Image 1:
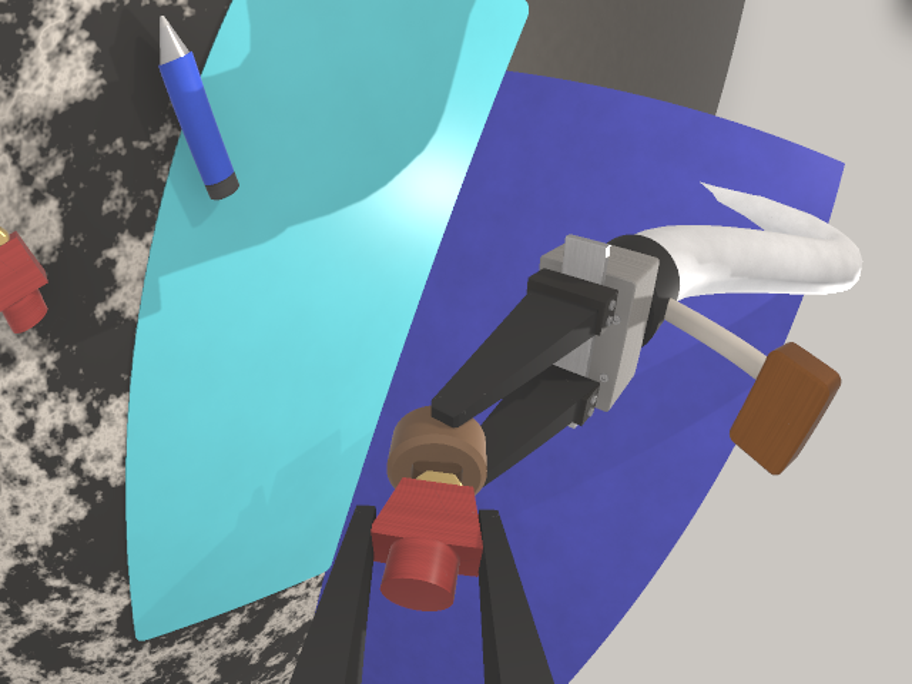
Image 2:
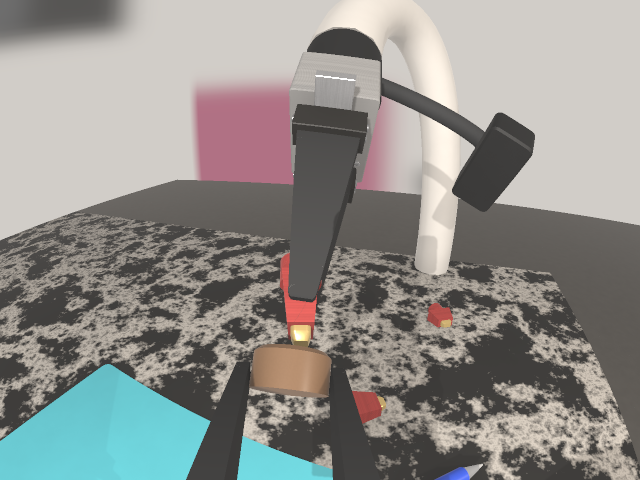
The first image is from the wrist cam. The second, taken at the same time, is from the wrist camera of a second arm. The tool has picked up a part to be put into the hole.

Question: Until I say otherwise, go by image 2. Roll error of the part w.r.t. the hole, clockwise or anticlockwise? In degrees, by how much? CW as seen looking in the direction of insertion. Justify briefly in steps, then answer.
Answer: Across its tip, its midline runs from (293, 344) to (307, 344)
Matched to the hole, that would run from (293, 344) to (307, 344)
So it's rolled about 0°
Final answer: 0°
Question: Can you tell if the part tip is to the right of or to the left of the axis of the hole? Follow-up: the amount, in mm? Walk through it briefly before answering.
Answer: Tip at (300, 344), hole at (296, 352)
Gap along the axis ≈ 3.5 mm
Pushed straight in, it lands at (300, 352)
Its miss has a component of 3.1 px to the right
Scale that way ≈ 2.29 px/mm
Offset = 3.1 / 2.29 = 1.4 mm
Final answer: right, 1.4 mm
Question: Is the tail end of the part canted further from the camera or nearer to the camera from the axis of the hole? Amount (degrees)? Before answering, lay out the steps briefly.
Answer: Tip at (300, 344)
20 mm back along its center line: (300, 304)
If it were straight, that would be at (305, 302)
The difference has a component of 1.5 px further from the camera
At about 0.73 px/mm, that's 1.5 / 0.73 = 2.1 mm
Its tail end leans asin(2.1 / 20) = 6° that way, so its tip points nearer to the camera
Final answer: further, 6°
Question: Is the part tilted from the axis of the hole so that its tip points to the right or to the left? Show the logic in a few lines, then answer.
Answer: Tip at (300, 344)
20 mm back along its center line: (300, 304)
If it were straight, that would be at (305, 302)
The difference has a component of 4.7 px to the left
At about 2.16 px/mm, that's 4.7 / 2.16 = 2.2 mm
Its tail end leans asin(2.2 / 20) = 6° that way, so its tip points to the right
Final answer: right
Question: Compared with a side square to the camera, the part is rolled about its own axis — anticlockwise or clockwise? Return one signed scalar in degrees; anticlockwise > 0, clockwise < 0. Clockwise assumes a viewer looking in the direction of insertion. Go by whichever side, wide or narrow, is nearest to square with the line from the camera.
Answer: 0
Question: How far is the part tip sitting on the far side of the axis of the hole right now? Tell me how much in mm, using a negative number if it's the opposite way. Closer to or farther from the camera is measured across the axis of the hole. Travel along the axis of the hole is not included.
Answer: -1.3
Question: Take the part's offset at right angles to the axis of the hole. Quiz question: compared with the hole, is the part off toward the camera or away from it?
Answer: Toward it
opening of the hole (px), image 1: (436, 474)
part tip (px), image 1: (440, 478)
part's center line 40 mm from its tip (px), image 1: (418, 585)
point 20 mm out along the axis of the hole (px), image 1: (433, 518)
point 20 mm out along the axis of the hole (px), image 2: (301, 310)
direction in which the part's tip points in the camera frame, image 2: [0.03, 0.80, -0.60]
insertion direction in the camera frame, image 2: [-0.09, 0.85, -0.51]
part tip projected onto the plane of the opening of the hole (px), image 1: (440, 471)
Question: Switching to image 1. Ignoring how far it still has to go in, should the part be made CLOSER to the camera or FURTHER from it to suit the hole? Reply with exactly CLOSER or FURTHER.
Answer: FURTHER
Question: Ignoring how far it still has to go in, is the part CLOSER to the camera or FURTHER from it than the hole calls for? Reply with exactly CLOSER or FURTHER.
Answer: CLOSER
